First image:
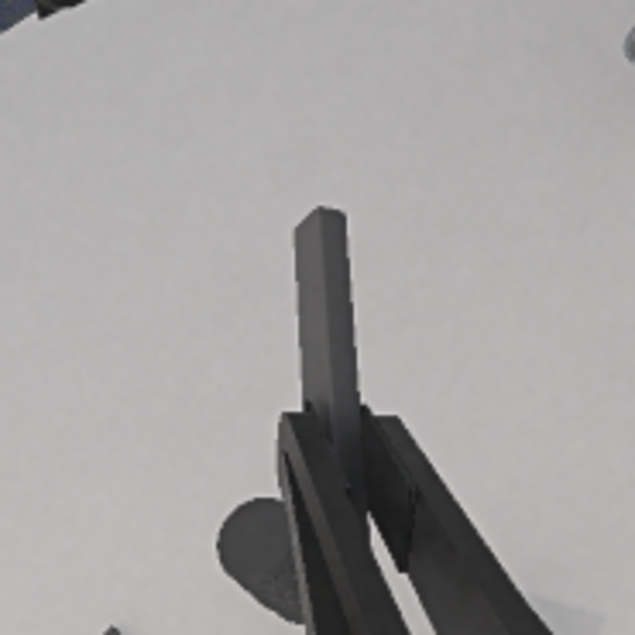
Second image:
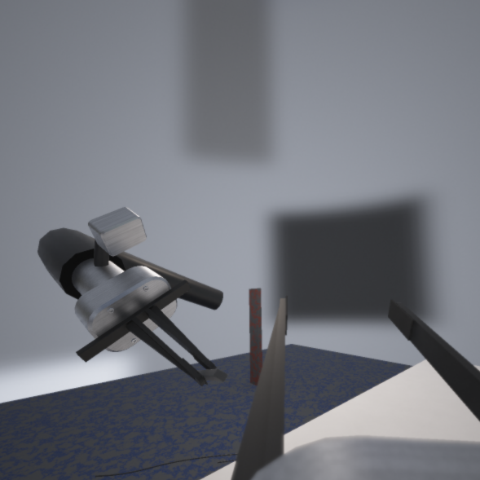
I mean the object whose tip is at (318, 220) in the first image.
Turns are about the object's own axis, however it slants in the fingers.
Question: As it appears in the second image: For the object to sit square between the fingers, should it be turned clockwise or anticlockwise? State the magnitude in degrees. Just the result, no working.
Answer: Clockwise, 19°
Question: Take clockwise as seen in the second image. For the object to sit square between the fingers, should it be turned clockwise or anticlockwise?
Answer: Clockwise
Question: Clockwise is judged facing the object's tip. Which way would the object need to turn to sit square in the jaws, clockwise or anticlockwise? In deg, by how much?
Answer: Clockwise, 19°
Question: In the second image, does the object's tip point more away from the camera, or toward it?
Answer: Toward
